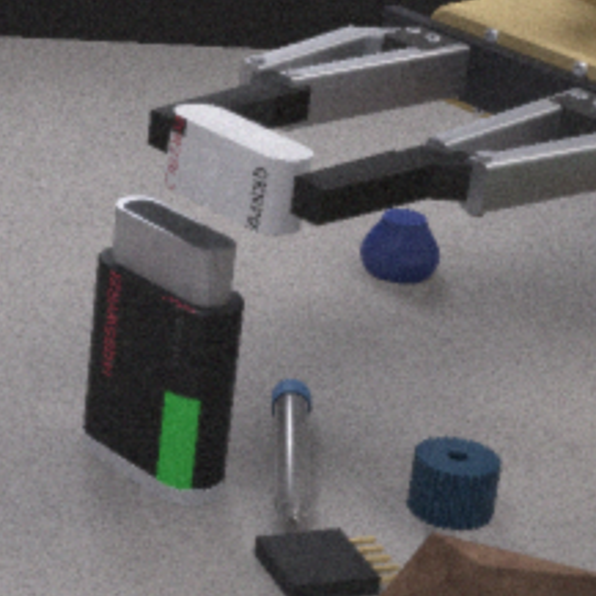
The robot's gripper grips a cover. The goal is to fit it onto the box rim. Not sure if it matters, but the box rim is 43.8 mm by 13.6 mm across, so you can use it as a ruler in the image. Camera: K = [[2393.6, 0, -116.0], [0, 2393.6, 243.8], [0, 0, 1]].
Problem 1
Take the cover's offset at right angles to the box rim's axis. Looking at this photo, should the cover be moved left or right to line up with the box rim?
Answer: It should be moved left.
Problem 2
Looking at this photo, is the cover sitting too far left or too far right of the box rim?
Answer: It's sitting too far right.
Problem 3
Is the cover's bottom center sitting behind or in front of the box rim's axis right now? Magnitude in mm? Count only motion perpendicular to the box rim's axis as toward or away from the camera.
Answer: 8.1 mm in front
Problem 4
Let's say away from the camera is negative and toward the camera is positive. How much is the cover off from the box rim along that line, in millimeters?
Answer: +8.1 mm
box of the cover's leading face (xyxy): [163, 176, 299, 235]
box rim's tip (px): (175,223)
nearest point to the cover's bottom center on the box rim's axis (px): (179,189)
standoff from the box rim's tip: 10.4 mm
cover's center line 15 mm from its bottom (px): (238,154)
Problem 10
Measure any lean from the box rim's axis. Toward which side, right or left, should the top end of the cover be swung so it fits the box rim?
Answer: left
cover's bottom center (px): (230,205)
